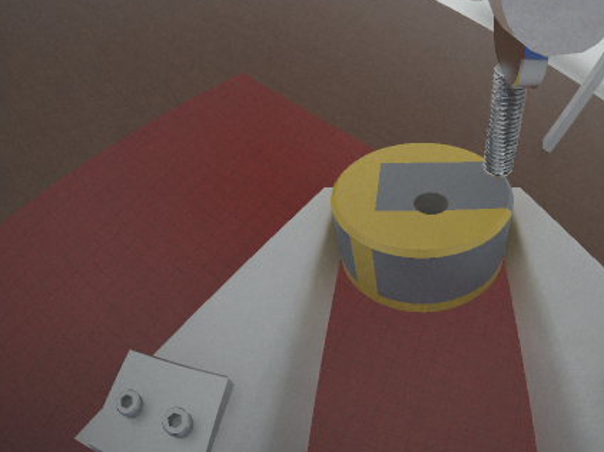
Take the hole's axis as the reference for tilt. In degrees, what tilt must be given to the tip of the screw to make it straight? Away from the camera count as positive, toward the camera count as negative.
-9°
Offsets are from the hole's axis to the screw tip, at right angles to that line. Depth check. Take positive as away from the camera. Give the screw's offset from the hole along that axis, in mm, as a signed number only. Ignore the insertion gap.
+8.0
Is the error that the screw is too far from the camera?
Yes
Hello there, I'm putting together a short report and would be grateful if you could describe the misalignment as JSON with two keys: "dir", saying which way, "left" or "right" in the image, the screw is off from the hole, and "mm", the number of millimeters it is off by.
{"dir": "right", "mm": 12.0}
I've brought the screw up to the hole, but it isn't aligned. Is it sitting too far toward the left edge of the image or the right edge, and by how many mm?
The right edge, 12.0 mm
